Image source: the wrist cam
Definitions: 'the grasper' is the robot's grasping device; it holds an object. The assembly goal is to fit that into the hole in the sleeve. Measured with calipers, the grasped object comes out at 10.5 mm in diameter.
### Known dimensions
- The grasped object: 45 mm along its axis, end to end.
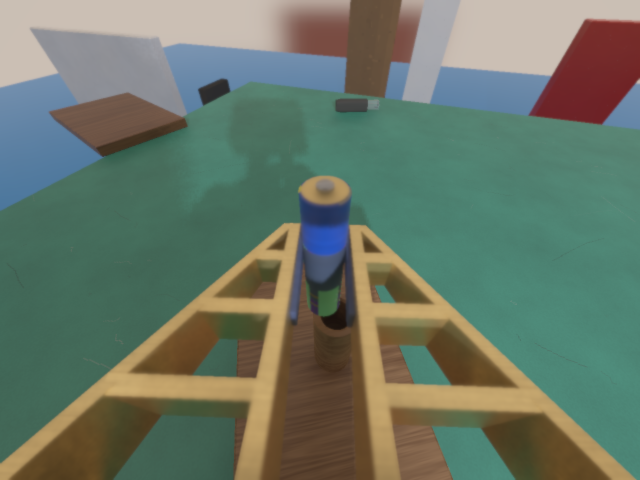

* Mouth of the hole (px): [336, 313]
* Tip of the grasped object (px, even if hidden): [323, 301]
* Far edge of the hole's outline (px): [337, 299]
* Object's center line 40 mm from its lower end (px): [324, 205]
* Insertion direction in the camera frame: [0.00, 0.68, 0.73]
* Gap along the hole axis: 7.5 mm
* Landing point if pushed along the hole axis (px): [323, 312]
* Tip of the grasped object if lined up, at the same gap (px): [337, 302]

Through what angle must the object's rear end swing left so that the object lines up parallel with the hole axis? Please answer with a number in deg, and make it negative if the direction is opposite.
0
